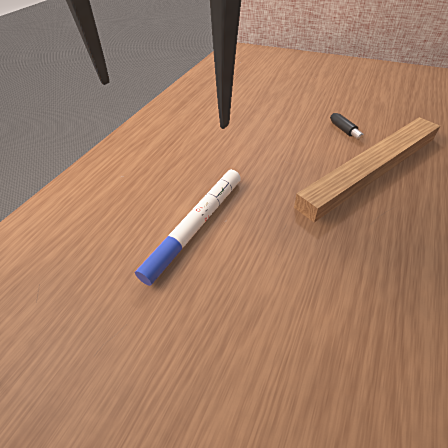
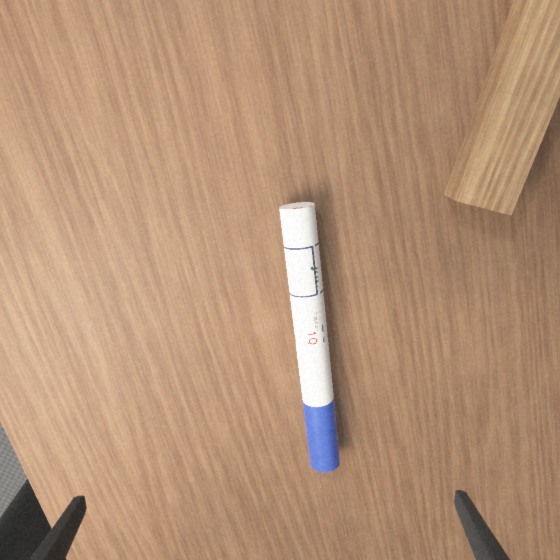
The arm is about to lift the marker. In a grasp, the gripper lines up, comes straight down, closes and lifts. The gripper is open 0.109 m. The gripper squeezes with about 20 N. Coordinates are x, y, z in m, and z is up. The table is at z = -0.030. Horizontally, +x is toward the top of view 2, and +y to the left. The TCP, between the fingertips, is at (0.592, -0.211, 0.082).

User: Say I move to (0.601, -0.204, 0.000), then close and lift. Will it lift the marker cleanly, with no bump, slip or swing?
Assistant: No

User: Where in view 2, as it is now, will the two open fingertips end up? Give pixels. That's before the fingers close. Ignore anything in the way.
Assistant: (137, 348) and (381, 344)
